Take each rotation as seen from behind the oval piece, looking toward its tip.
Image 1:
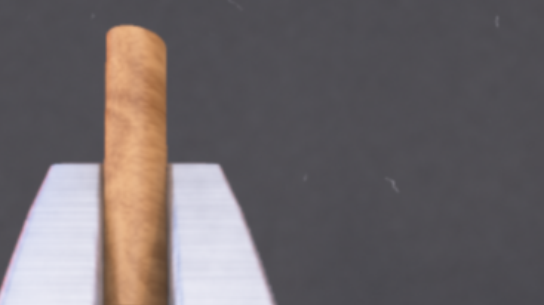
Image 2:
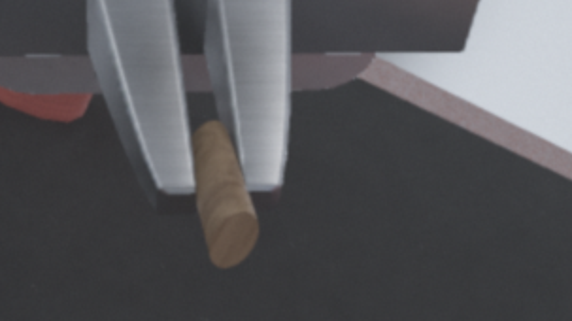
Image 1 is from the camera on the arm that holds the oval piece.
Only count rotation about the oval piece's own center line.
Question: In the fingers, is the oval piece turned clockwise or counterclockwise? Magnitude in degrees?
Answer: 25° counterclockwise

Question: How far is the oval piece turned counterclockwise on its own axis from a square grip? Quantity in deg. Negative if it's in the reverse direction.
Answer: 25
